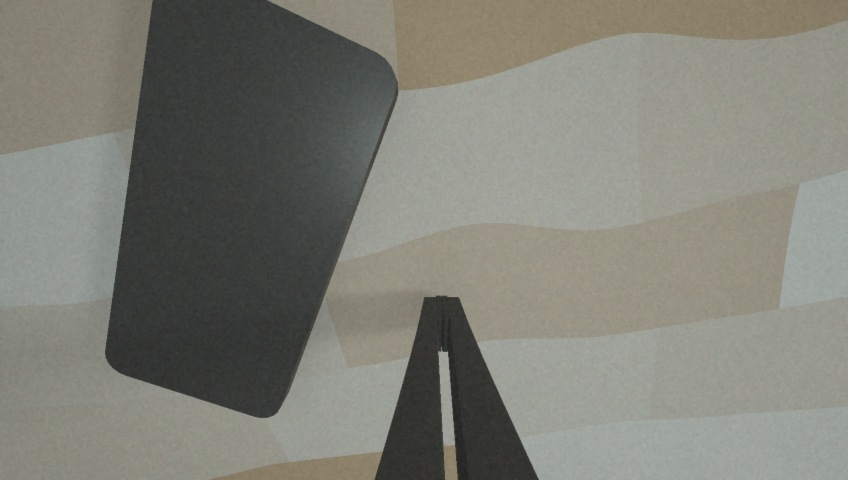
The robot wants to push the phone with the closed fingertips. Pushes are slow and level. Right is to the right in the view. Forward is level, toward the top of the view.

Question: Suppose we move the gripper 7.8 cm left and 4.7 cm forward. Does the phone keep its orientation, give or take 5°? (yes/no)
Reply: no

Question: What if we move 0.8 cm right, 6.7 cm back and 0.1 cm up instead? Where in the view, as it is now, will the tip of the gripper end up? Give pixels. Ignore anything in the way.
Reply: (456, 442)

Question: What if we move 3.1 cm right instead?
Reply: (518, 311)

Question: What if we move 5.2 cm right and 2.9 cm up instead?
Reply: (615, 360)
